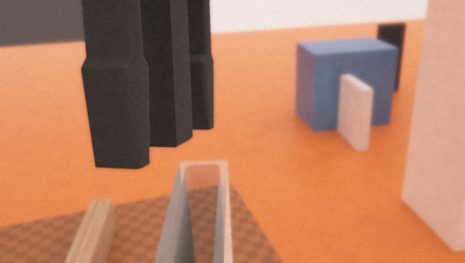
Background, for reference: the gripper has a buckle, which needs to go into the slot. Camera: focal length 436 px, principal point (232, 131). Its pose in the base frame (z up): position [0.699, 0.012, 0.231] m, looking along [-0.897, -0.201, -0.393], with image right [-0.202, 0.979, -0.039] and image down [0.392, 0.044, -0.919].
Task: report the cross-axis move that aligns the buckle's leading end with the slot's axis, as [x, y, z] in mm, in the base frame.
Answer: [-0.1, 4.1, 0.0]

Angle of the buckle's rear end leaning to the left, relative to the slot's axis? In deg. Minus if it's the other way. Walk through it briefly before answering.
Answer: Leading end at (166, 143)
20 mm back along its center line: (159, 21)
If it were straight, that would be at (153, 23)
The difference has a component of 6.5 px to the right
At about 6.48 px/mm, that's 6.5 / 6.48 = 1.0 mm
Its rear end leans asin(1.0 / 20) = 3° that way, so its leading end points to the left
So: -3

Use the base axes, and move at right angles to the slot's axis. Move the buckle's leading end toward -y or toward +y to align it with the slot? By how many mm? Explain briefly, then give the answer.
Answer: Move to the right ≈ 3.9 mm, along [-0.35, 0.94, 0.00]
Move away from the viewer ≈ -1.3 mm, along [-0.94, -0.35, 0.01]
y: 3.9 × 0.94 + -1.3 × -0.35 = 4.1 mm
So: 4.1 mm +y

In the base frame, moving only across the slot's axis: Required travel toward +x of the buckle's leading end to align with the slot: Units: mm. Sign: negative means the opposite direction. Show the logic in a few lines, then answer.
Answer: Move to the right ≈ 3.9 mm, along [-0.35, 0.94, 0.00]
Move away from the viewer ≈ -1.3 mm, along [-0.94, -0.35, 0.01]
x: 3.9 × -0.35 + -1.3 × -0.94 = -0.1 mm
So: -0.1

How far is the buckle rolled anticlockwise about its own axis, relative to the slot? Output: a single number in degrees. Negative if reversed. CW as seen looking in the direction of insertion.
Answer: -14

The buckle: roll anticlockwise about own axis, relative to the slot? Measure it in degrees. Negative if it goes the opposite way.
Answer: -14

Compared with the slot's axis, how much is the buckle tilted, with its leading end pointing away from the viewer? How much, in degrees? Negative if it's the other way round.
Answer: -13

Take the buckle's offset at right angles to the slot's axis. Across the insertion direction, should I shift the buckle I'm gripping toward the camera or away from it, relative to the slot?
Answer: I should shift it toward the camera.

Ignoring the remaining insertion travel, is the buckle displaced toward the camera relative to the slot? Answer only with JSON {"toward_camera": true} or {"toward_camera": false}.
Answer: {"toward_camera": false}

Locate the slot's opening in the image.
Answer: (195, 213)

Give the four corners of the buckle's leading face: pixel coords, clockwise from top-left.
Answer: (92, 167), (183, 126), (215, 127), (139, 169)

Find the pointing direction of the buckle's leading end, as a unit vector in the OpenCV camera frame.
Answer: [0.03, 0.98, 0.18]

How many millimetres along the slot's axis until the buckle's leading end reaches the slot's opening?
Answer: 13.9 mm

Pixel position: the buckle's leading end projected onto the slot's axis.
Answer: (189, 144)

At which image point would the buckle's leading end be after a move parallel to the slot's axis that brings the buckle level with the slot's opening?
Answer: (174, 212)
